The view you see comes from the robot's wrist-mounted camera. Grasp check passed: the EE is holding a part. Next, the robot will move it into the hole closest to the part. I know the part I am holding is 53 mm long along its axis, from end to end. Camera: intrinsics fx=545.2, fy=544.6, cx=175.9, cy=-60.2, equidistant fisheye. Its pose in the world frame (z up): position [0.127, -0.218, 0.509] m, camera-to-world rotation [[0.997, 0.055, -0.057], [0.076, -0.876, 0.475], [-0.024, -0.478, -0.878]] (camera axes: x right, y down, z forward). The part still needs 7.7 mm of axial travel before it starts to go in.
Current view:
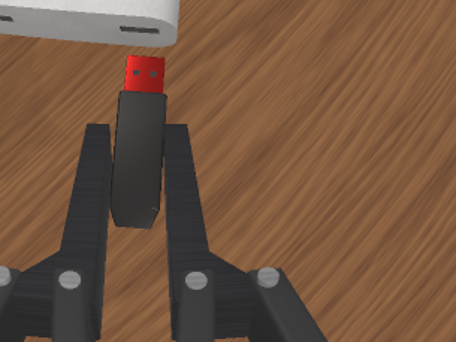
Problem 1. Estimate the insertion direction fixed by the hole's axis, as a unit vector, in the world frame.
[0.00, 1.00, 0.00]
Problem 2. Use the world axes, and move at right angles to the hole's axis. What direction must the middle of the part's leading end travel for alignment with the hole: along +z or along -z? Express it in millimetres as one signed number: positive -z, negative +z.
-4.5
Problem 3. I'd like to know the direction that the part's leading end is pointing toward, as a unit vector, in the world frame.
[-0.02, 1.00, -0.03]
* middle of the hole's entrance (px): (139, 30)
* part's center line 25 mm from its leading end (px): (140, 135)
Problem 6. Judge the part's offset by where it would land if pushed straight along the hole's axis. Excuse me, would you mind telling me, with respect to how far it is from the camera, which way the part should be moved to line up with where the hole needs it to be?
Nearer the camera
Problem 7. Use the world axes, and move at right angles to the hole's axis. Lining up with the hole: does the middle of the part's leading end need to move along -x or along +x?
-x
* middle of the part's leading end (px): (146, 58)
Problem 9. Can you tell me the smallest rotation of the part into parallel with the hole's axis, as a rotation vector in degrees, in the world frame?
[2, 0, -1]
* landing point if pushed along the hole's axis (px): (148, 35)
